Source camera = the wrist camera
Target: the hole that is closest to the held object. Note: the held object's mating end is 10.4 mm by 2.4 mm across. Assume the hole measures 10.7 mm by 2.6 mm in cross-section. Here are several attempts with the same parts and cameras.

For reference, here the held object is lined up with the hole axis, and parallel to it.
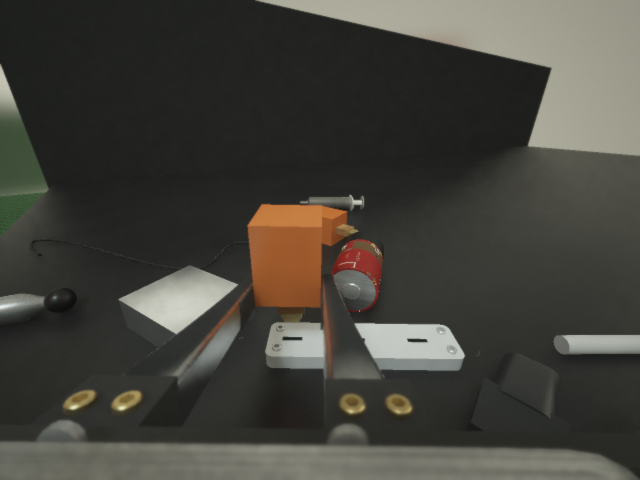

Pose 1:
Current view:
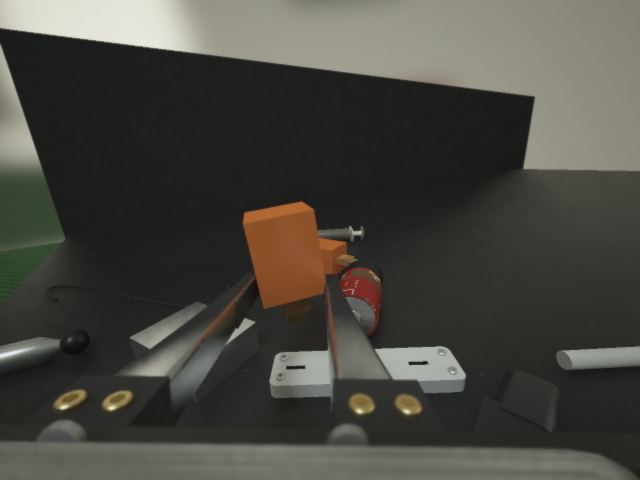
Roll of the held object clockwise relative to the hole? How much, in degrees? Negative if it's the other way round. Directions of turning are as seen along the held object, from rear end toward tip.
-14.1

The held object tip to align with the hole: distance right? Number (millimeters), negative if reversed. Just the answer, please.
-3.8

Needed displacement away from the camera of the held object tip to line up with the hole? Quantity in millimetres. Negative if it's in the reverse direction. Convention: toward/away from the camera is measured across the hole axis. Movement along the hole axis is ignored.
2.9

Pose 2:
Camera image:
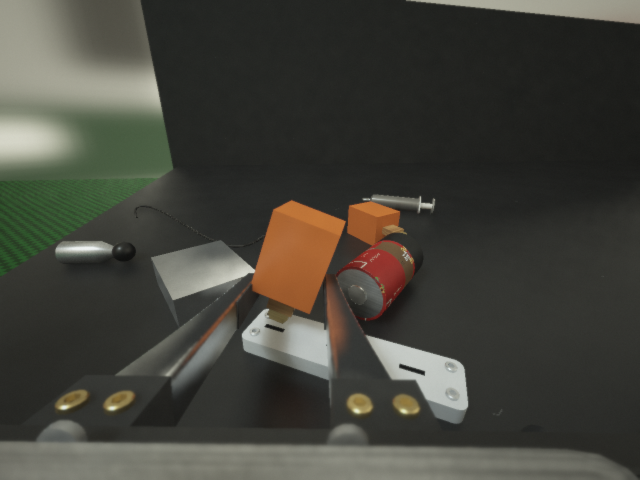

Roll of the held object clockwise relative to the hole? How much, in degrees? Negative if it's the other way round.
-10.5

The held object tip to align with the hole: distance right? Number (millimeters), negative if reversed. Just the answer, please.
-1.2

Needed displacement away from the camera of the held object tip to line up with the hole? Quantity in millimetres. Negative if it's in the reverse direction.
-2.1
